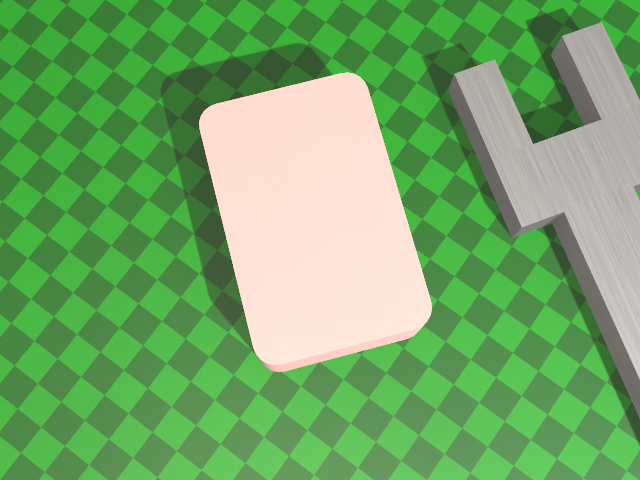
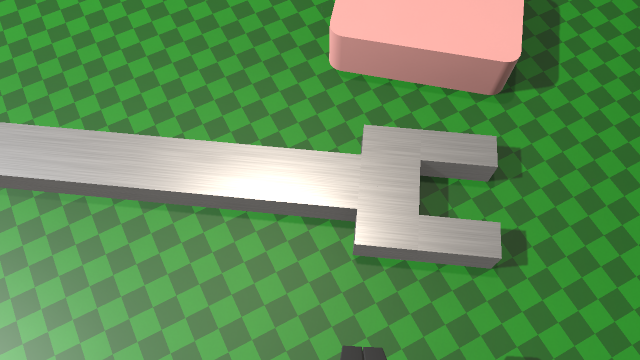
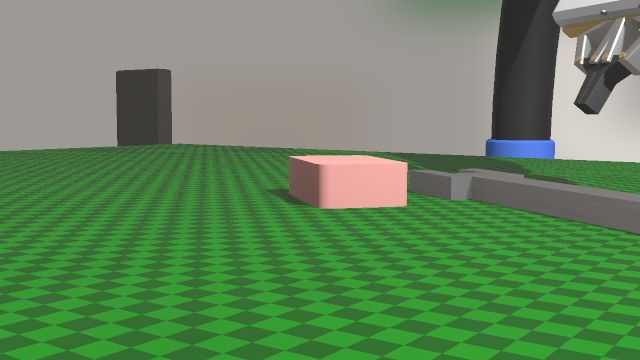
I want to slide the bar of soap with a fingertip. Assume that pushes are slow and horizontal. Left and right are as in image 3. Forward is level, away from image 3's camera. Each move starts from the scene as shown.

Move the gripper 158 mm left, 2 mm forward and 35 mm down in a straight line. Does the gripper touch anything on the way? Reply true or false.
true

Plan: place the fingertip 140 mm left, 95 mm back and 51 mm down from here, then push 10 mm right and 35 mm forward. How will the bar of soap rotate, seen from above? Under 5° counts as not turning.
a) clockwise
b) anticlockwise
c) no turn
b

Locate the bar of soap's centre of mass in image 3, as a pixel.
(344, 179)
